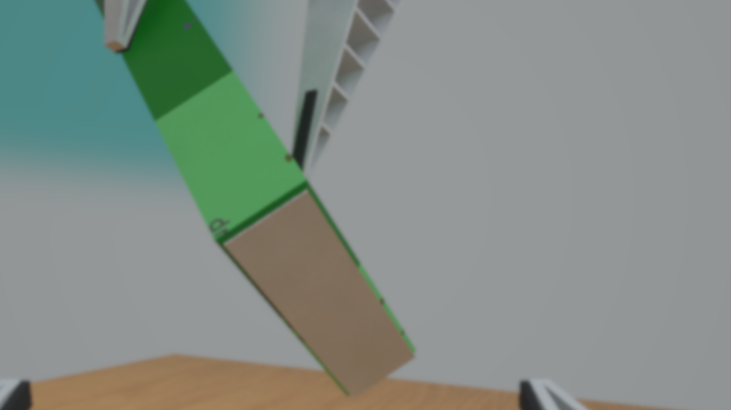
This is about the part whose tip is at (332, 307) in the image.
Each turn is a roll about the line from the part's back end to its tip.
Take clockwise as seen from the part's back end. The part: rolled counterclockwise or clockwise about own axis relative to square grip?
counterclockwise
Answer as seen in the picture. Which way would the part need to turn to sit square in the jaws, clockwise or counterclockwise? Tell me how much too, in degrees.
counterclockwise, 12°
